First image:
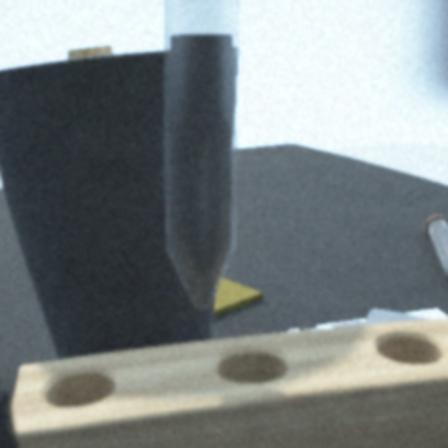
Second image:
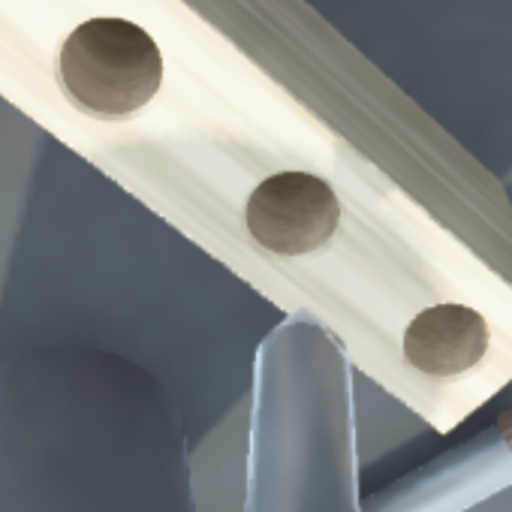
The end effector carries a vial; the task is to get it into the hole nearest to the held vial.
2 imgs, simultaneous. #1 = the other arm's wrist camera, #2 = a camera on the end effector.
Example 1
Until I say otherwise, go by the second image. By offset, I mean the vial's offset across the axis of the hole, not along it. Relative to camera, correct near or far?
Near
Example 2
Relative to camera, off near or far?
Far
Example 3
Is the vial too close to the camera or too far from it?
Too far
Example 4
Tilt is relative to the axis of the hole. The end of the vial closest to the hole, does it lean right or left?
It leans right.
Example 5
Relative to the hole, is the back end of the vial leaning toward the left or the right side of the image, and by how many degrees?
Toward the left side, 3 degrees
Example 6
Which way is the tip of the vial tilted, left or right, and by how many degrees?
Right, 3 degrees
